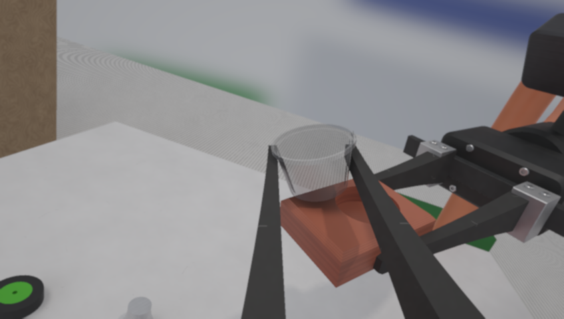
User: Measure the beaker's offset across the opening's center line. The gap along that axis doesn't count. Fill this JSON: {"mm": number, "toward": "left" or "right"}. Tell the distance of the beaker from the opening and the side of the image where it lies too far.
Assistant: {"mm": 23.7, "toward": "left"}
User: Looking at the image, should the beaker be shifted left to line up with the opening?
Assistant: No
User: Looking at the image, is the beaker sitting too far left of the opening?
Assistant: Yes
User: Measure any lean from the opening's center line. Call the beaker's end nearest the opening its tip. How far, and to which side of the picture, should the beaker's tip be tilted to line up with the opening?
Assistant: 12.9° to the left
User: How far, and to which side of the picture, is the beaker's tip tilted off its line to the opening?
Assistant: 12.9° to the right
